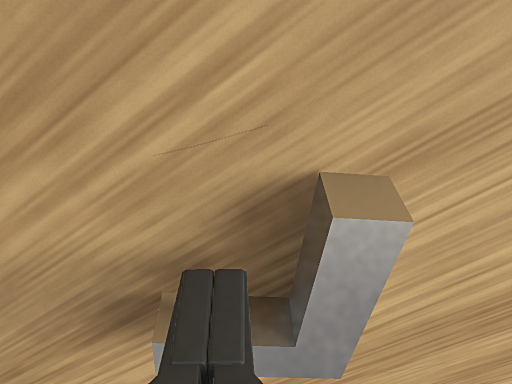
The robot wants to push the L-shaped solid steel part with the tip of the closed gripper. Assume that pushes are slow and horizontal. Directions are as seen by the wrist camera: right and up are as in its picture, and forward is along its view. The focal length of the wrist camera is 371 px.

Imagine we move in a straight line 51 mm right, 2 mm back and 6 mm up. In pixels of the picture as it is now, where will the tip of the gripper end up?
[355, 271]

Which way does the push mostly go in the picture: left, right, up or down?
right

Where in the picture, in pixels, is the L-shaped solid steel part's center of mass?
[288, 307]

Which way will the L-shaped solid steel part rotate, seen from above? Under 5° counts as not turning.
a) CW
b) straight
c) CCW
a

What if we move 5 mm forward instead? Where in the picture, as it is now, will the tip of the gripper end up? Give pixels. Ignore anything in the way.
[216, 281]

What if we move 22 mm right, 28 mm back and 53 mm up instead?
[278, 126]

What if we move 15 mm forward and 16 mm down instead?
[219, 315]

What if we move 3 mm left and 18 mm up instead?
[208, 236]
